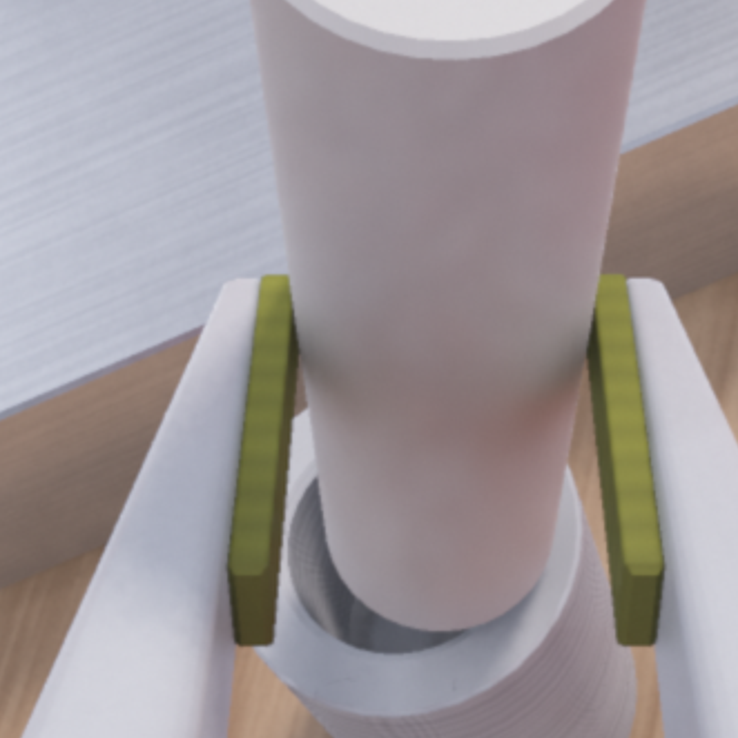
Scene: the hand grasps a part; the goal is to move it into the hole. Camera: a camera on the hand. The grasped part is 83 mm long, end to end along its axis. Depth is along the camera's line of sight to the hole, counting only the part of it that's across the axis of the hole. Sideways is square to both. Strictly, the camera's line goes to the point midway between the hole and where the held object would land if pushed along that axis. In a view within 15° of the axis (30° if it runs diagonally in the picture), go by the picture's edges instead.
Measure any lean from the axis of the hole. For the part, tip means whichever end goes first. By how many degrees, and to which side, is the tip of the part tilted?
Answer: 10° to the left
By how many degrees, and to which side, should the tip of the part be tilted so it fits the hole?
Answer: 10° to the right
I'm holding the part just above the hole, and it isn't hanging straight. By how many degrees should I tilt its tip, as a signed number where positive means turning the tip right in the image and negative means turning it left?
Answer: 10°
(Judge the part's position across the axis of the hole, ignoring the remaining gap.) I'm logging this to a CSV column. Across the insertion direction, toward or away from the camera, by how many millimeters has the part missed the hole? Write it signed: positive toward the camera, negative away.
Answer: 2
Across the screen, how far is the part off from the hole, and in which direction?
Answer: 4 mm to the right
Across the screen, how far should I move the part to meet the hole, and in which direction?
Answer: 4 mm to the left
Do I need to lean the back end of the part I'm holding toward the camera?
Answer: No.
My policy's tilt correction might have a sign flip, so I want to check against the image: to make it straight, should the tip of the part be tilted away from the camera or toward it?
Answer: The tip should be tilted toward the camera.
